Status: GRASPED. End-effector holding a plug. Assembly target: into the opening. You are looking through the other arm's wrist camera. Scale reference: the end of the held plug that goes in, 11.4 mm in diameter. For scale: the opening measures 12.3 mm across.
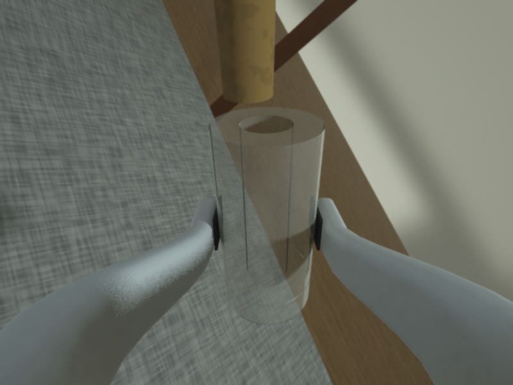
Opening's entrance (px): (266, 123)
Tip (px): (248, 94)
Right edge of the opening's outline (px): (293, 123)
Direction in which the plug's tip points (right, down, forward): [0.01, 0.82, 0.57]
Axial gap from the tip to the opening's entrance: 6.7 mm
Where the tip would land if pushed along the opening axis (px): (249, 125)
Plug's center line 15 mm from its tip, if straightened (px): (245, 13)
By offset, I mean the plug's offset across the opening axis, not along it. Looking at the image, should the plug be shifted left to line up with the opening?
No
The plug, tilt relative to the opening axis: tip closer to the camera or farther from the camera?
Farther
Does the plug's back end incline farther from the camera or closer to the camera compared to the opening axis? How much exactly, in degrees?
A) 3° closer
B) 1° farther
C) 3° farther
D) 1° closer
A
